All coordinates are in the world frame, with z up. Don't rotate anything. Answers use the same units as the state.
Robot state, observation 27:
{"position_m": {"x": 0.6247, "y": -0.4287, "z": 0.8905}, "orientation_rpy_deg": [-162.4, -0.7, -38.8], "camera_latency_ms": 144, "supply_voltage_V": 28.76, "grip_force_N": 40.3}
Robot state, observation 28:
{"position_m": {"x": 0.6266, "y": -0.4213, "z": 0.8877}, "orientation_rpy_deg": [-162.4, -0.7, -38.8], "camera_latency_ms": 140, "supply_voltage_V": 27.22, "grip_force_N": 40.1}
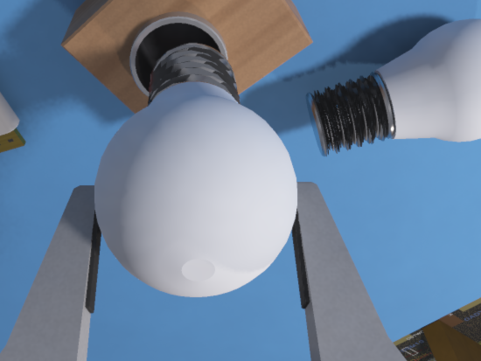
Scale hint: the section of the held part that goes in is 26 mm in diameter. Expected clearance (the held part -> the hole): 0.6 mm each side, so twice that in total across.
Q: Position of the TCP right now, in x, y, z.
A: {"x": 0.6266, "y": -0.4213, "z": 0.8877}
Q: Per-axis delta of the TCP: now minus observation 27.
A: {"x": 0.0019, "y": 0.0074, "z": -0.0028}
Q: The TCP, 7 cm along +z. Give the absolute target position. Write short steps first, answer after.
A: Now at {"x": 0.6266, "y": -0.4213, "z": 0.8877}
Move by {"x": 0.0000, "y": 0.0000, "z": 0.0700}
x: 0.6266 + 0.0000 = 0.6266
y: -0.4213 + 0.0000 = -0.4213
z: 0.8877 + 0.0700 = 0.9577
Answer: {"x": 0.6266, "y": -0.4213, "z": 0.9577}
